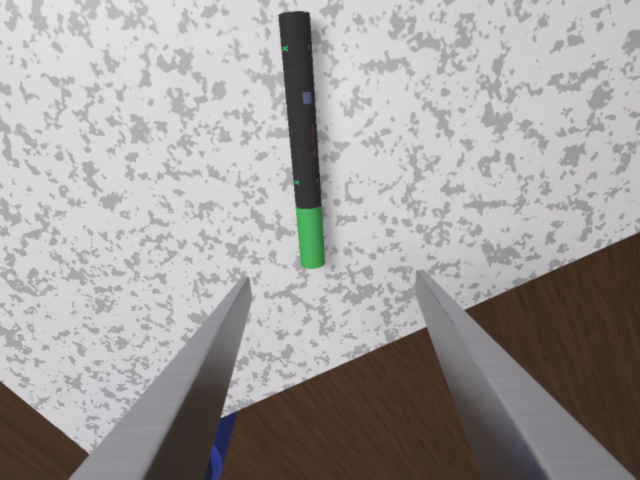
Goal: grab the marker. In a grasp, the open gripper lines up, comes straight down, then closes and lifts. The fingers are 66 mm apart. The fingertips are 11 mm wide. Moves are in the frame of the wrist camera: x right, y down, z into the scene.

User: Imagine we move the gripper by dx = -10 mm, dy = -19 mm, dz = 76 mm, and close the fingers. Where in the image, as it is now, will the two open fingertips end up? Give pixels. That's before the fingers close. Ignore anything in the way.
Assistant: (258, 239) and (365, 235)

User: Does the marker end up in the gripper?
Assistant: No.

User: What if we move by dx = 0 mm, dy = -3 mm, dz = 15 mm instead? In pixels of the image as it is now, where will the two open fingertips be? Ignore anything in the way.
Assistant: (257, 275) and (406, 269)

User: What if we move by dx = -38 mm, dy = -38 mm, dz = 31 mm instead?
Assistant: (186, 200) and (320, 194)

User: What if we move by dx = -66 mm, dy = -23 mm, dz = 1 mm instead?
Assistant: (87, 230) and (249, 223)
